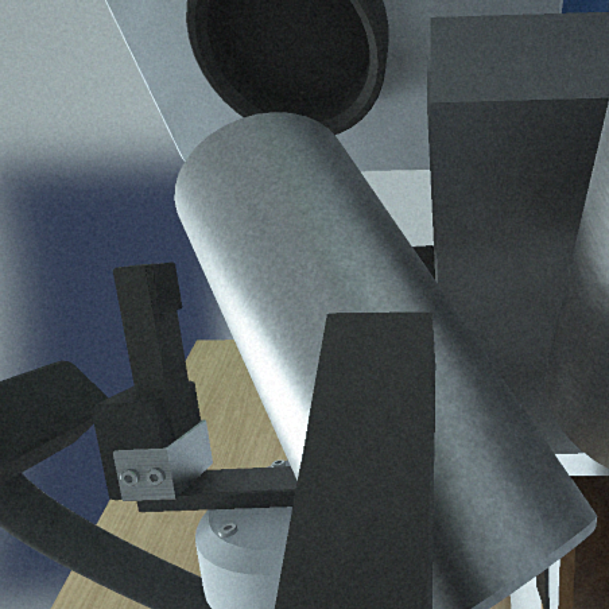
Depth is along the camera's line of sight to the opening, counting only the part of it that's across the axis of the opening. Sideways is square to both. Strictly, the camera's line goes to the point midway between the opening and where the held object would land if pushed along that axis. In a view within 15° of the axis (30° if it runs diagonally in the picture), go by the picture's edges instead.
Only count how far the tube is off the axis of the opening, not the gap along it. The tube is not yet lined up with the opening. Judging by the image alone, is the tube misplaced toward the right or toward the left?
Toward the right
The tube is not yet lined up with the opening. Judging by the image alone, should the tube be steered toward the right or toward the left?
Toward the left
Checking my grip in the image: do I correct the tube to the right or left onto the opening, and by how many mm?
Left, 4.9 mm
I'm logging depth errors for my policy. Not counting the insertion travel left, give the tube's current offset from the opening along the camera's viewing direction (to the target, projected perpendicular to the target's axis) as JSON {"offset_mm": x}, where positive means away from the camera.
{"offset_mm": 12.3}
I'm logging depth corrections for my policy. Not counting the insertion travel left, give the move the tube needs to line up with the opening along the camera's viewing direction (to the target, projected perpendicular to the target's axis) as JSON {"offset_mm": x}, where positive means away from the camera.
{"offset_mm": -12.3}
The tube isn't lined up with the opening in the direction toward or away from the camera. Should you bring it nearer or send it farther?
Nearer
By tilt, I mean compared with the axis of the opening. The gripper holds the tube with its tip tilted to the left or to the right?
The tip is tilted to the left.
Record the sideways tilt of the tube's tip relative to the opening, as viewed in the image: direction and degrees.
Left, 30.9°
